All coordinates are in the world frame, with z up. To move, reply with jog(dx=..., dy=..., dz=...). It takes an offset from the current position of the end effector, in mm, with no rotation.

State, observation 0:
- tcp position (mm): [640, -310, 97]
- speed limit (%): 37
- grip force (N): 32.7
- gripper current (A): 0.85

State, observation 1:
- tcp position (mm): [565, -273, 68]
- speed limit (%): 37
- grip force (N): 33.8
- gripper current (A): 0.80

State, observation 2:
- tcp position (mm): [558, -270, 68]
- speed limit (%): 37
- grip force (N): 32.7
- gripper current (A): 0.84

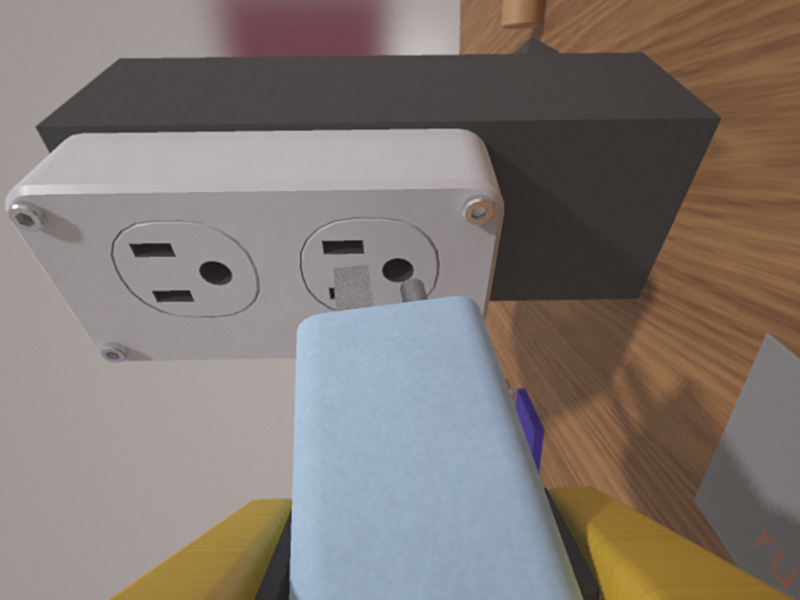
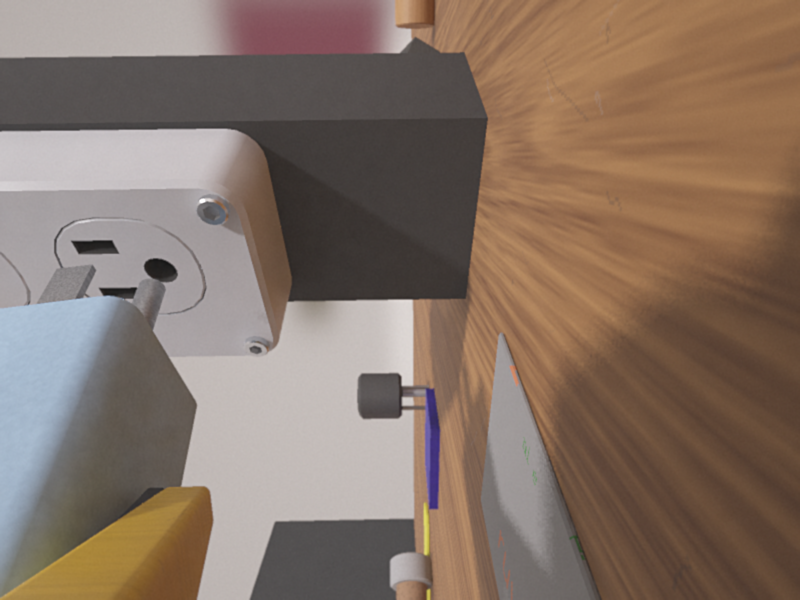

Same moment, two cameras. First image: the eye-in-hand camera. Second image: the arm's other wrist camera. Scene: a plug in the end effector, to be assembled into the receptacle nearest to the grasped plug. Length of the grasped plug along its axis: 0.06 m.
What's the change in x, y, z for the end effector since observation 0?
[-82, 40, -29]
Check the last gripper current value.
0.84 A
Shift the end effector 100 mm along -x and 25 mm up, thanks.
jog(dx=-100, dy=0, dz=25)
